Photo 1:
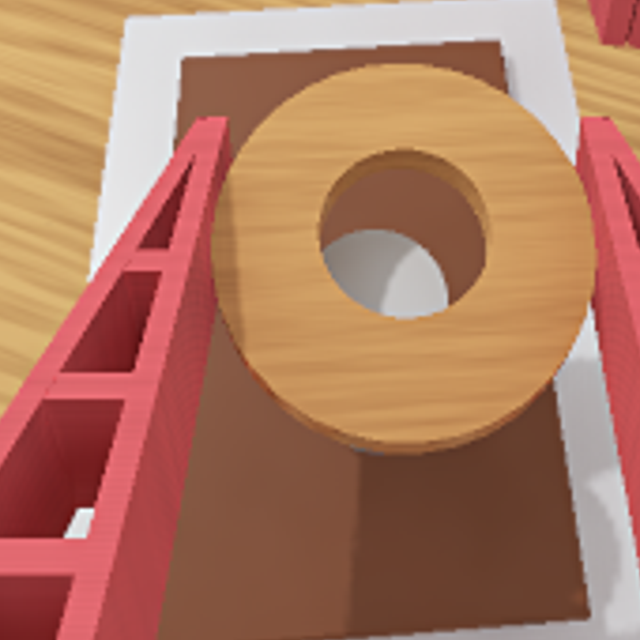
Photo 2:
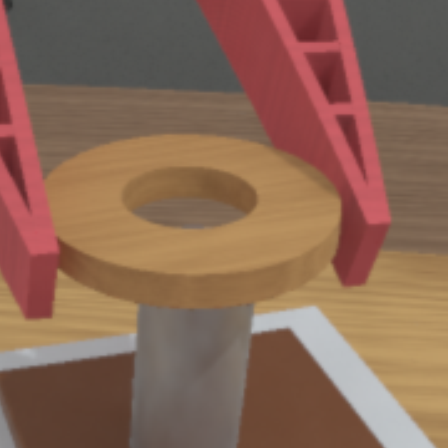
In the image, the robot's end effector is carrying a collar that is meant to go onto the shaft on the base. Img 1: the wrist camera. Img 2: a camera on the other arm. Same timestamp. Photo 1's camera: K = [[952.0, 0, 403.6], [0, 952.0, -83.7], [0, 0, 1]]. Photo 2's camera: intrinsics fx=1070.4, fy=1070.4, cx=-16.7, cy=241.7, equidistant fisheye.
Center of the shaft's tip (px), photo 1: [372, 303]
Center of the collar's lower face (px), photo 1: [403, 246]
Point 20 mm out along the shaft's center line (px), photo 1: [368, 247]
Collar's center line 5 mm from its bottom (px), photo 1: [404, 231]
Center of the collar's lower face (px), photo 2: [188, 228]
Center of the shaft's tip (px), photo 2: [200, 253]
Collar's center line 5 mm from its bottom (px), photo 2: [189, 201]
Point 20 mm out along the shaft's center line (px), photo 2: [208, 145]
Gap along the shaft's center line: 8 mm
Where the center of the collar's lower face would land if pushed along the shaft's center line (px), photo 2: [185, 269]
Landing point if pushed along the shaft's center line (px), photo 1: [403, 267]
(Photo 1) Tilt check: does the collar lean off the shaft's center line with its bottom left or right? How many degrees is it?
2.4° left
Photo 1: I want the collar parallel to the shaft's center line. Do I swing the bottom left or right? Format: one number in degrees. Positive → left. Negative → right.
-2.4
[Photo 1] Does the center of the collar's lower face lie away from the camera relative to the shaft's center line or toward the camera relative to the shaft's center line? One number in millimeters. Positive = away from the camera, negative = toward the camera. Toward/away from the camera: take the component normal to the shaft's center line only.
5
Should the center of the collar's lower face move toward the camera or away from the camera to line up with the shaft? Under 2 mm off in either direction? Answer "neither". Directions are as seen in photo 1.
Toward
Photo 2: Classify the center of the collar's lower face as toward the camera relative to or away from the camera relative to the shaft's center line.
Toward
